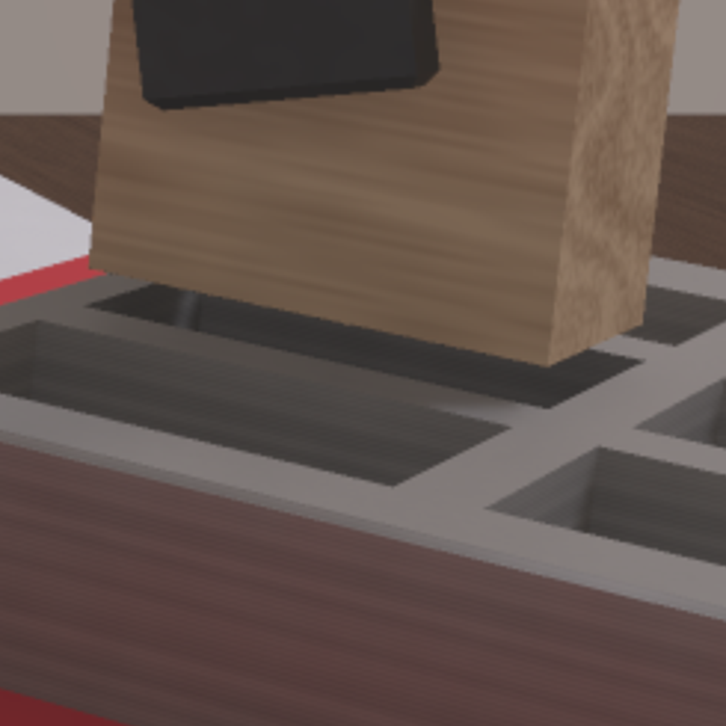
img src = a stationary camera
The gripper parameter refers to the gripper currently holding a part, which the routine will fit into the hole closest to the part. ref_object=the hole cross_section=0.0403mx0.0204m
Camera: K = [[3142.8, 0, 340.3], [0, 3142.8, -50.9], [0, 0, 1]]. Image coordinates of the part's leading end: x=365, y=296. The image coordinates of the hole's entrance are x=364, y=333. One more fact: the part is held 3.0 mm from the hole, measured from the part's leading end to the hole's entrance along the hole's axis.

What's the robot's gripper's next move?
It's lined up and straight, so push it straight in.
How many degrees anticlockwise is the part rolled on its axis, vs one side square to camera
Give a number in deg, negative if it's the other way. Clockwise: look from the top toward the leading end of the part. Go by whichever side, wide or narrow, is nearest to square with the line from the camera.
-25
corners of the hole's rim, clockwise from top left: x=81, y=306, x=205, y=267, x=646, y=360, x=548, y=409
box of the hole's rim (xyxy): [81, 267, 646, 409]
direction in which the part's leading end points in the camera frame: [-0.10, 0.99, 0.11]
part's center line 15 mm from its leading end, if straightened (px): x=384, y=111
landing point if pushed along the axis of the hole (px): x=361, y=333
